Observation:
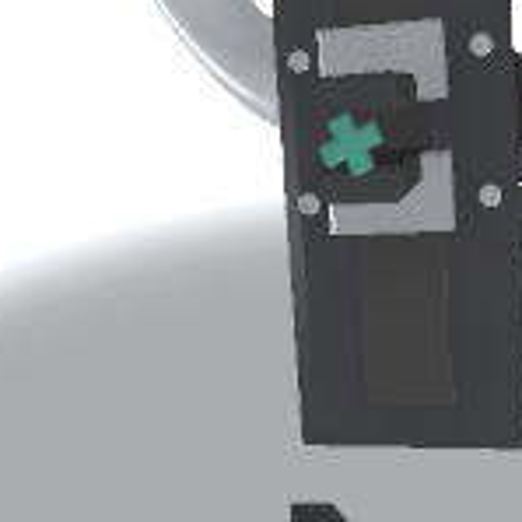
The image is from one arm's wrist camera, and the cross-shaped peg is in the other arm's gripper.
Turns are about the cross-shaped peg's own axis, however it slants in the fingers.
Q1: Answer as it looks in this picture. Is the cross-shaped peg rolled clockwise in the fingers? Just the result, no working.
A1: no
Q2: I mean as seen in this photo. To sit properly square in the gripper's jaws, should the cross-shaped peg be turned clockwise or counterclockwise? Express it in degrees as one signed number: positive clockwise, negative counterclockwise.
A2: 23
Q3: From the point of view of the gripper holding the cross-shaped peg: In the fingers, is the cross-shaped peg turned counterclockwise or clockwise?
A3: clockwise
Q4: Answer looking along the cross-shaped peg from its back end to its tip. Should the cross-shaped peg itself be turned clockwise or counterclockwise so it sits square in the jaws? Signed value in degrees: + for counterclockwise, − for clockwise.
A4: 23
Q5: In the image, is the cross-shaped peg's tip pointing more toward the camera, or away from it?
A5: toward
